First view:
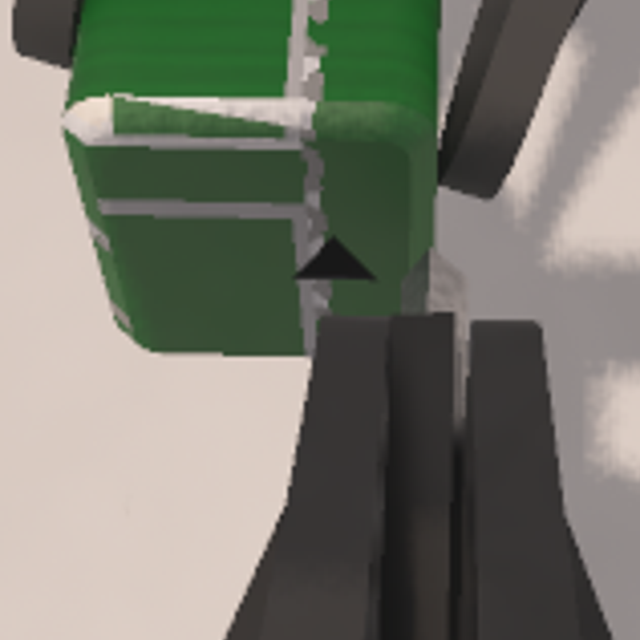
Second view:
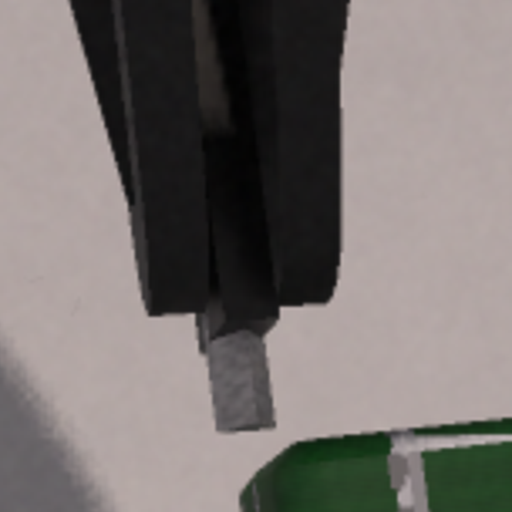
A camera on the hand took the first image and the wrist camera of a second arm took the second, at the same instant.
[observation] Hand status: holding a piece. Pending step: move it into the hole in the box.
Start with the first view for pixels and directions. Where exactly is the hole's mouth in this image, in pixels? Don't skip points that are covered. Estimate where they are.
(335, 265)

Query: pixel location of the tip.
(433, 267)

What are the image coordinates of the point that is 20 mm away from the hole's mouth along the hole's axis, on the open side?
(320, 503)

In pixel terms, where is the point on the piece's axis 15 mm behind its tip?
(427, 453)

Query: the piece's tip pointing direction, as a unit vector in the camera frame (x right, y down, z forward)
[0.03, -0.87, 0.49]

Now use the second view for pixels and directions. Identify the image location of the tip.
(250, 428)

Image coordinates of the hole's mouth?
(338, 452)

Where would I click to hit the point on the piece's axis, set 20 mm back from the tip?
(217, 178)

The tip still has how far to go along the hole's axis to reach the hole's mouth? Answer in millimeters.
2.4 mm

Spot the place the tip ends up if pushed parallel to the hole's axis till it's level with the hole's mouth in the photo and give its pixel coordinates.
(254, 458)

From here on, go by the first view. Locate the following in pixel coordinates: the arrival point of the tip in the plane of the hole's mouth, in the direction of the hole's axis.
(433, 240)

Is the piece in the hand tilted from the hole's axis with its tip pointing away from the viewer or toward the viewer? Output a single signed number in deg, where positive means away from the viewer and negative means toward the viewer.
-2.6

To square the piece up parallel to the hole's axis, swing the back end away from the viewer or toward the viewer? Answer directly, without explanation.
Toward

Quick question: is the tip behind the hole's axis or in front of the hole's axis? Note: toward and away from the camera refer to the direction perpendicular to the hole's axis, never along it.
In front

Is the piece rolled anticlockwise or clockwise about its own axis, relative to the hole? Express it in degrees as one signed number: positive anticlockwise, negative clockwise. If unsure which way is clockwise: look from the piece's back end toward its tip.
5.9

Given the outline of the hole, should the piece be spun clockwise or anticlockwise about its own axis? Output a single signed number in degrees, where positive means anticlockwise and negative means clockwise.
-5.9

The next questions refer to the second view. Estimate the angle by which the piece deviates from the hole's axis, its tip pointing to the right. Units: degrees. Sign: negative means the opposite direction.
-0.1
